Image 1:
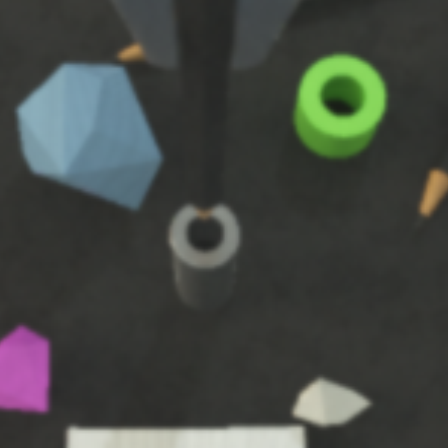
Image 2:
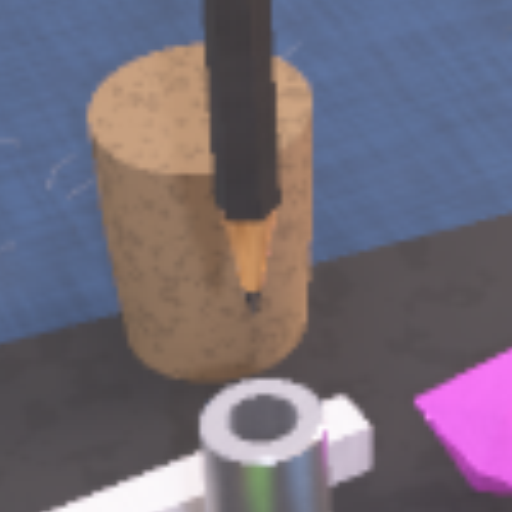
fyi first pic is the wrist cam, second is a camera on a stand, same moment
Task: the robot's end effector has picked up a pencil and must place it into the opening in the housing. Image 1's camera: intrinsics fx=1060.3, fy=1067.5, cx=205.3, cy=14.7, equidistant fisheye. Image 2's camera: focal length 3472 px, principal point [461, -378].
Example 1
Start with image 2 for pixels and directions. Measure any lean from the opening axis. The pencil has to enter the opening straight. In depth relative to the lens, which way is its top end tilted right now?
Toward the lens
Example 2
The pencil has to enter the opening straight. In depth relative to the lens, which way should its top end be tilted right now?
Away from the lens
